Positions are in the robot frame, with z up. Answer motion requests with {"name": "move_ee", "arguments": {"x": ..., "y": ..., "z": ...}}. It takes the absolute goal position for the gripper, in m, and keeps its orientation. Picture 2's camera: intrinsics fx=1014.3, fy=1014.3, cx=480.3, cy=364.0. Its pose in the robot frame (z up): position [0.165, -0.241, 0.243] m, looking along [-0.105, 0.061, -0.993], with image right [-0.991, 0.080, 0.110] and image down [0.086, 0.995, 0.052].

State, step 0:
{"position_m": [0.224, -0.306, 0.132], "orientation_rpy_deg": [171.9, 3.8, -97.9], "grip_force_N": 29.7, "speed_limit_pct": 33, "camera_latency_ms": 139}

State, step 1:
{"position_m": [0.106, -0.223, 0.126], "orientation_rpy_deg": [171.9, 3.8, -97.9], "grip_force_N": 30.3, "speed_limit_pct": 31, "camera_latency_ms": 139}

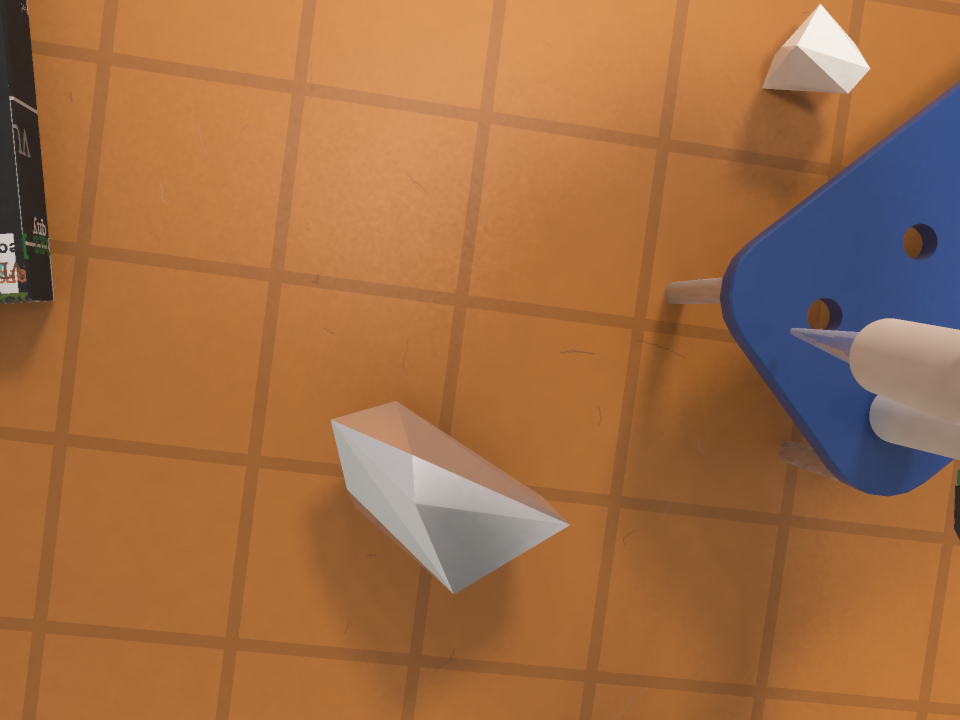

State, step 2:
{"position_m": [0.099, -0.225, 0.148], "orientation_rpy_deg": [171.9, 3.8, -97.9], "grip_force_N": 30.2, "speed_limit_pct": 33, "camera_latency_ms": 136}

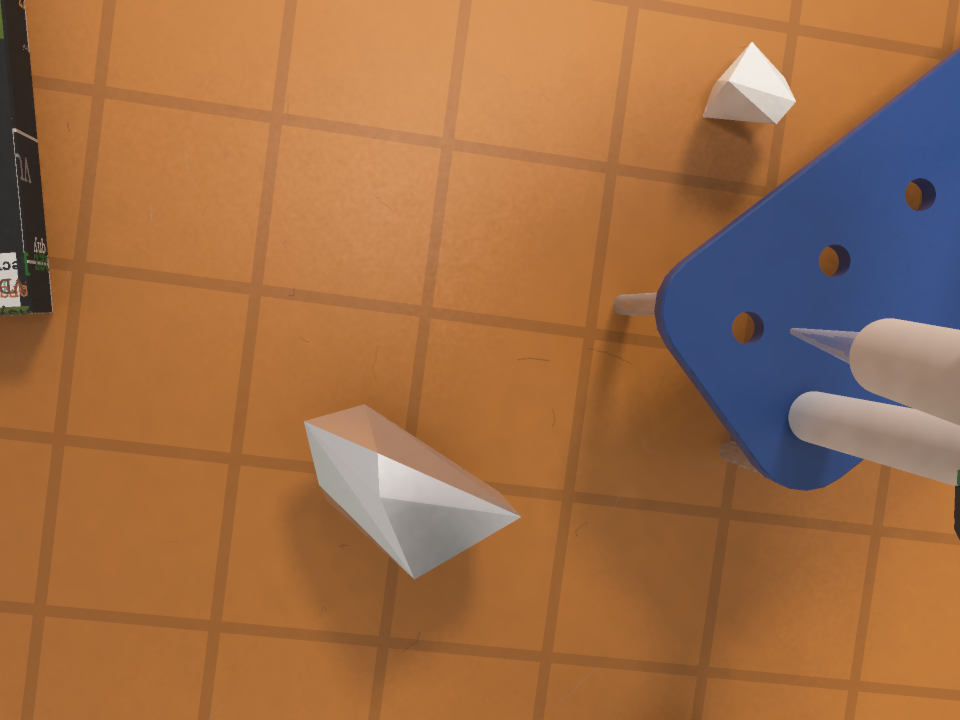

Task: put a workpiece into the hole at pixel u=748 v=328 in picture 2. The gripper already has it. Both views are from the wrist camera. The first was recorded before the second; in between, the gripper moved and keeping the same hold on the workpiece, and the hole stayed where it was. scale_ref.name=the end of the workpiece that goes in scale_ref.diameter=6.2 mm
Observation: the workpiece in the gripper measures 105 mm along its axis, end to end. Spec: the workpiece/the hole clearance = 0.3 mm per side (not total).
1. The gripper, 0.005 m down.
{"name": "move_ee", "arguments": {"x": 0.099, "y": -0.225, "z": 0.143}}
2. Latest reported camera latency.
136 ms
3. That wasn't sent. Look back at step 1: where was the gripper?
[0.106, -0.223, 0.126]
